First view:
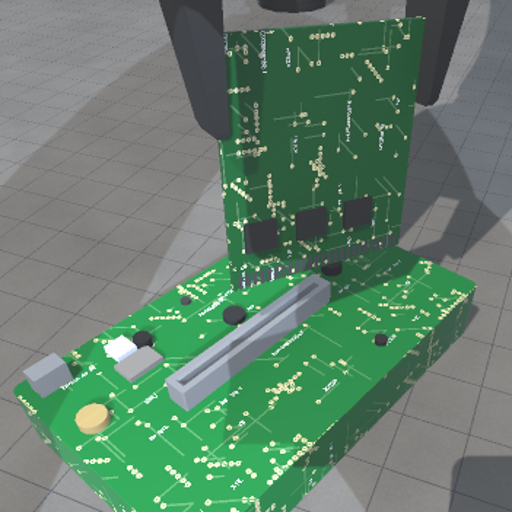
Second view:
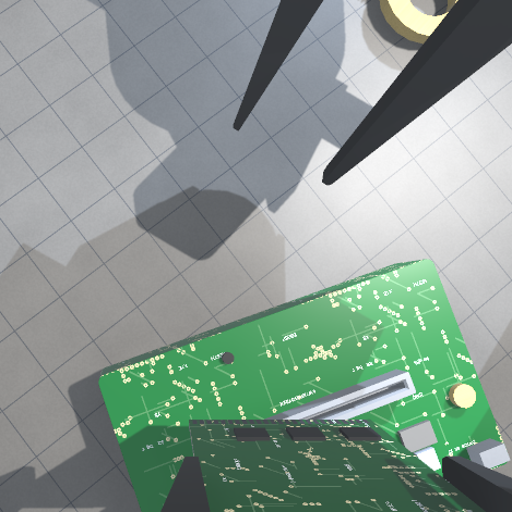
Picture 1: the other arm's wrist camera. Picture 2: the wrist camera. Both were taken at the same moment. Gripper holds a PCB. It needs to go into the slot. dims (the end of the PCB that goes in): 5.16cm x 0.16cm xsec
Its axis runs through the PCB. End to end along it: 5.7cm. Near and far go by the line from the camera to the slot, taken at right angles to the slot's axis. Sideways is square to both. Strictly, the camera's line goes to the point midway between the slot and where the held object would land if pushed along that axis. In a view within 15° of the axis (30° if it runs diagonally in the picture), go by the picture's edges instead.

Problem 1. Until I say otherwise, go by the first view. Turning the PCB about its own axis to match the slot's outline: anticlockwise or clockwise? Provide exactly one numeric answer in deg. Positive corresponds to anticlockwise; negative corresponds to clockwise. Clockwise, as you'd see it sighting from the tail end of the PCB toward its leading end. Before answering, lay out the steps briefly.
Across its leading end, its midline runs from (234, 290) to (395, 244)
Matched to the slot, that would run from (253, 304) to (375, 234)
So it's rolled about 19° clockwise
=> 19
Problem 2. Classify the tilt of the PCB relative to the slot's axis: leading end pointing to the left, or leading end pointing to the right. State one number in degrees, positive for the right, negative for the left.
-1
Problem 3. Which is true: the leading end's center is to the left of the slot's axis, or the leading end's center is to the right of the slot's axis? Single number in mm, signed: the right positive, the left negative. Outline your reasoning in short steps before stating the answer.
Leading end at (320, 265), slot at (255, 327)
Gap along the axis ≈ 13.5 mm
Pushed straight in, it lands at (320, 303)
Its miss has a component of 66.4 px to the right
Scale that way ≈ 3.56 px/mm
Offset = 66.4 / 3.56 = 18.7 mm
=> 18.7
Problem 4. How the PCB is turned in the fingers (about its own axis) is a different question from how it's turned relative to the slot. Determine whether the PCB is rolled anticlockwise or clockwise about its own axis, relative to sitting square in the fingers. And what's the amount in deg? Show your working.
Across its leading end, its midline runs from (234, 290) to (395, 244)
Square in the fingers, that would run from (234, 290) to (395, 244)
So it's rolled about 0°
=> 0 deg
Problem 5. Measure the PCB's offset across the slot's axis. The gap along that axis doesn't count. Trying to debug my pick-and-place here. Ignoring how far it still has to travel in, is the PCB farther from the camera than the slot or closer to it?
Farther
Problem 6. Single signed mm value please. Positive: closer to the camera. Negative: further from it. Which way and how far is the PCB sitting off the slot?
-8.6
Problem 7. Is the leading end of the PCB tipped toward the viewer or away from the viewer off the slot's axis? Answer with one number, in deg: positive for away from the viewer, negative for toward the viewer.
-7
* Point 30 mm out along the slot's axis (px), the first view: (245, 234)
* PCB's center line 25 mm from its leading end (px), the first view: (322, 175)
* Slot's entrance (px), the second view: (330, 413)
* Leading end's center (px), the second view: (279, 422)
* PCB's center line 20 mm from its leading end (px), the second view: (297, 447)
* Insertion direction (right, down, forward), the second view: [-0.06, 0.10, 0.99]
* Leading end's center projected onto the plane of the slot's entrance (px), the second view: (266, 412)
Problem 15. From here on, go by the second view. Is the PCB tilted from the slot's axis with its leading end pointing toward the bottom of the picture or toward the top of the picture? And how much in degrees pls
7 deg up
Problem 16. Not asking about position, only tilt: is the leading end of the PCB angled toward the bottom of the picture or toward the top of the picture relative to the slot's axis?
Up
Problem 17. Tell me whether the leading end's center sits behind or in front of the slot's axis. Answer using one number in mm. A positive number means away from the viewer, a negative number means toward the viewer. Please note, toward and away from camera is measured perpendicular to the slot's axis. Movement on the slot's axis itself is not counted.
-17.8
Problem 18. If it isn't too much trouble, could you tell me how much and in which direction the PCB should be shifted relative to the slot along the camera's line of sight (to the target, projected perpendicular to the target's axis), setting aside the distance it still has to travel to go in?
17.8 mm away from the camera
